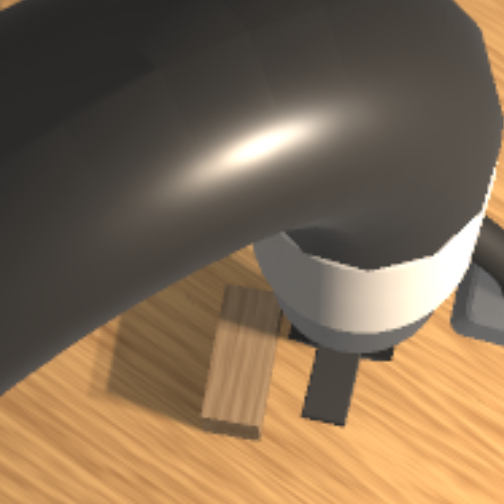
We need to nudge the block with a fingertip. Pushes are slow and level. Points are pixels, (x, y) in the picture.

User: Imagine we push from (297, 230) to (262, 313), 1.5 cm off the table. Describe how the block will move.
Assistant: It slides along with almost no turn.

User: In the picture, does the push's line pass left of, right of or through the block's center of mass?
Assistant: Through it

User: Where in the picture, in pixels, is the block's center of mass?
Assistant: (242, 363)
